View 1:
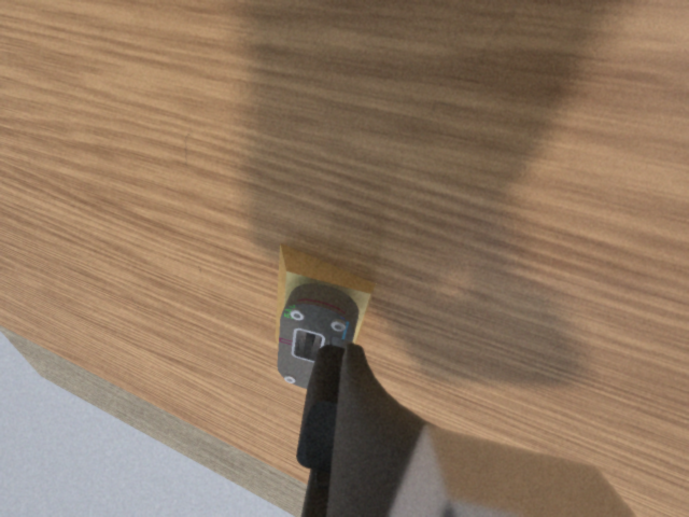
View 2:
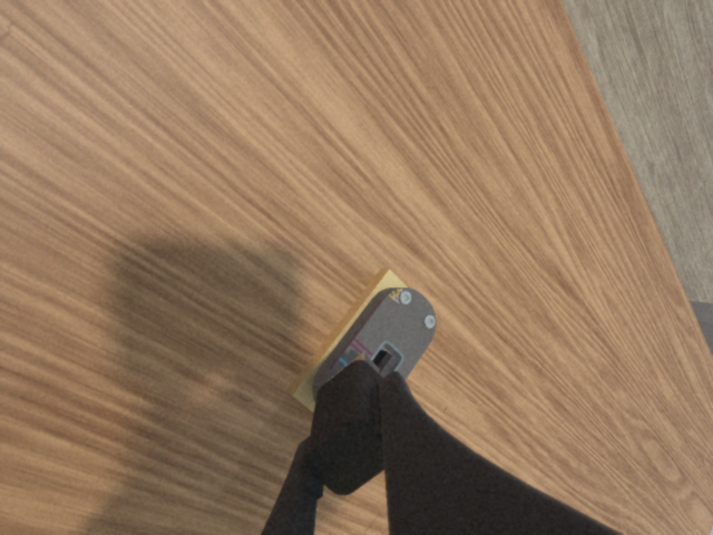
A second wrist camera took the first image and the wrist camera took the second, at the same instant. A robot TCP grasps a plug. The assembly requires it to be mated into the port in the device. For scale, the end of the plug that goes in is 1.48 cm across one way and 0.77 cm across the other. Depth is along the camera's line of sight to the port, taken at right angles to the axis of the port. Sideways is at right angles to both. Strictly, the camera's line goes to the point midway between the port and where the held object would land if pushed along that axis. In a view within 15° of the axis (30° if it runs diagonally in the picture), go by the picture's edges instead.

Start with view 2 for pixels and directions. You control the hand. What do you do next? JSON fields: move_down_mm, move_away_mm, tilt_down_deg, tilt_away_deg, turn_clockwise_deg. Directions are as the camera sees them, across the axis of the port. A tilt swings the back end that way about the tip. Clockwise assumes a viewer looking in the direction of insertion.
{"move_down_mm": -5.4, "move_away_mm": 11.9, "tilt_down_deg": -26, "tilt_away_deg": 14, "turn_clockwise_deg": -4}
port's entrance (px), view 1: (307, 346)
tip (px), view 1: (336, 360)
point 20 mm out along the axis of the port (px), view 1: (288, 402)
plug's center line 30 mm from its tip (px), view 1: (333, 430)
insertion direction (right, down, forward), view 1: [0.21, -0.65, 0.73]
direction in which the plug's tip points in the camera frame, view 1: [0.00, -0.25, 0.97]
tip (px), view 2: (352, 375)
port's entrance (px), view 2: (380, 369)
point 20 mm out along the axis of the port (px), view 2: (415, 384)
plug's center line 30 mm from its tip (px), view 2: (351, 449)
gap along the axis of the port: 7.2 mm
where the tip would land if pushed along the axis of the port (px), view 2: (343, 370)
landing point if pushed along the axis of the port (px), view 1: (341, 340)
